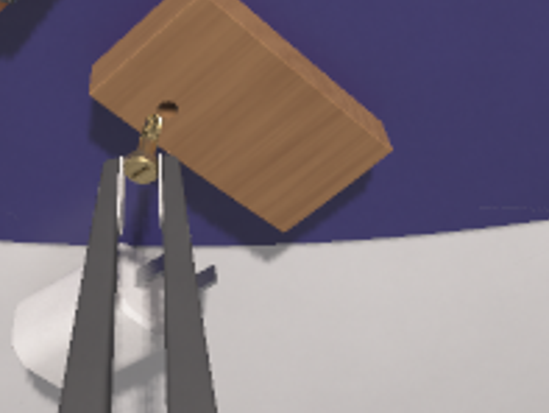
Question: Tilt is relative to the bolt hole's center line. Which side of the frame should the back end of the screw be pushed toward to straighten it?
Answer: Right

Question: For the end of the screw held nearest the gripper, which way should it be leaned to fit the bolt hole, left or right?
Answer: right

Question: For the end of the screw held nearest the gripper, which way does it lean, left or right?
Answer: left

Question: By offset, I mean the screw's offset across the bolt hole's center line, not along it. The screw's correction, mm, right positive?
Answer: 3.2 mm

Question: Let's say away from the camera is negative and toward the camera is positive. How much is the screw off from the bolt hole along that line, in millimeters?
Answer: +2.4 mm
